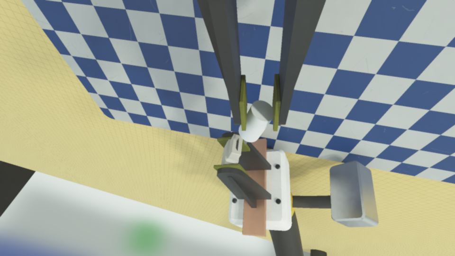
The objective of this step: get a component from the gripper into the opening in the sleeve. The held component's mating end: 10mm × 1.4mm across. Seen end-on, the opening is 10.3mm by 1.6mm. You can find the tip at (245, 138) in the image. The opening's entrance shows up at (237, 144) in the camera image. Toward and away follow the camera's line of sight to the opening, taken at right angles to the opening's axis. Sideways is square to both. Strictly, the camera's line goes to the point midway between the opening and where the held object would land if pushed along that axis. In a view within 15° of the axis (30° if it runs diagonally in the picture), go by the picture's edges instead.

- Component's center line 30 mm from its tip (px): (262, 110)
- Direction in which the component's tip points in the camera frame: [-0.26, 0.54, 0.80]
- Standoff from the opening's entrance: 0.81 cm
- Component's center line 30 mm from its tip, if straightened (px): (262, 110)
